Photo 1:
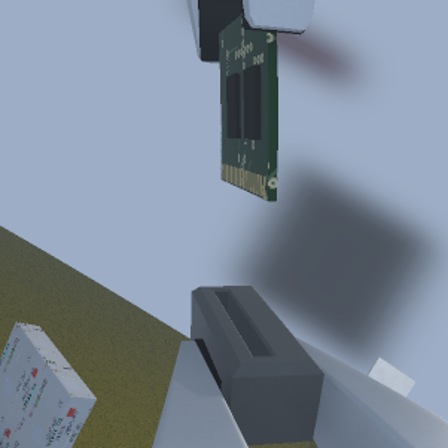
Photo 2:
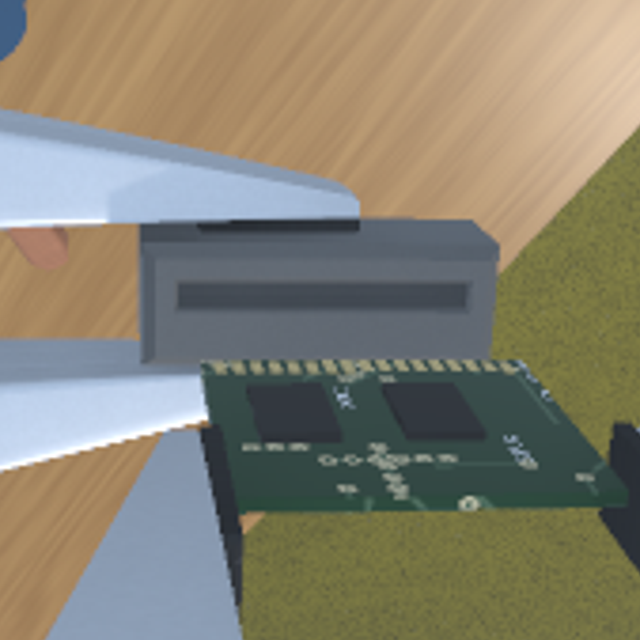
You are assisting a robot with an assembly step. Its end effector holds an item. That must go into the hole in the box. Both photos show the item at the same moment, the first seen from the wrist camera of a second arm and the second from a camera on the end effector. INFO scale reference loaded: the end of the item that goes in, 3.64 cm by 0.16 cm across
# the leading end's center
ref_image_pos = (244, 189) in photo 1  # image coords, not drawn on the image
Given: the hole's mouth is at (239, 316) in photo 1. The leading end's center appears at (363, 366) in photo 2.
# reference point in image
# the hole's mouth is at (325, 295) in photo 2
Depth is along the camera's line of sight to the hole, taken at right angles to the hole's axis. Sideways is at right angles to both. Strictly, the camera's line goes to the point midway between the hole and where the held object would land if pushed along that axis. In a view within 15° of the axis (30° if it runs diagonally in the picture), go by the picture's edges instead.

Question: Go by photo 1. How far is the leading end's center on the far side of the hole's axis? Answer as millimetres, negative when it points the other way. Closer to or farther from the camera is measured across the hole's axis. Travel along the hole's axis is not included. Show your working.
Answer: Photo 1: leading end at (244, 189), hole at (239, 316)
Photo 2: leading end at (363, 366), hole at (325, 295)
Let g be the gap along the axis, d the offset away from photo 1's camera, and s the offset to the right in photo 1
s ≈ 0.0 mm
In photo 1 it looks 25.3 mm out along the axis: 0.94 g + 0.35 d = 25.3
In photo 2 it looks 0.0 mm across the axis (right is positive): 0.71 d - 0.7 s = 0.0
Solving: g = 26.9 mm, d = 0.0 mm
Answer: 0.0

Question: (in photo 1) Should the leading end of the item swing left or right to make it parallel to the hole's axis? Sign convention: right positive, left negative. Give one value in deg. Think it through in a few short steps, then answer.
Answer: Leading end at (244, 189)
30 mm back along its center line: (243, 38)
If it were straight, that would be at (243, 38)
The difference has a component of 0.0 px left
At about 5.25 px/mm, that's 0.0 / 5.25 = 0.0 mm
Its rear end leans asin(0.0 / 30) = 0° that way
Answer: 0

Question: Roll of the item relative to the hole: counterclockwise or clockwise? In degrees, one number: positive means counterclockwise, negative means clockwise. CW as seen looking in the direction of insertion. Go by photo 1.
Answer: 0
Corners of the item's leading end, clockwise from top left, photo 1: (221, 180), (227, 180), (276, 201), (267, 201)
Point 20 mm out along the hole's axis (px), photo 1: (243, 223)
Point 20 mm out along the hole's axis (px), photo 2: (352, 345)
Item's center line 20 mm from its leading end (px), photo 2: (400, 437)
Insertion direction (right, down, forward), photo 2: [-0.01, -0.41, 0.91]
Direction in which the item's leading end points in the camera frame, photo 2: [-0.01, -0.41, 0.91]
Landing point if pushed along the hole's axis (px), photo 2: (325, 295)
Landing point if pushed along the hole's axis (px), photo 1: (239, 316)
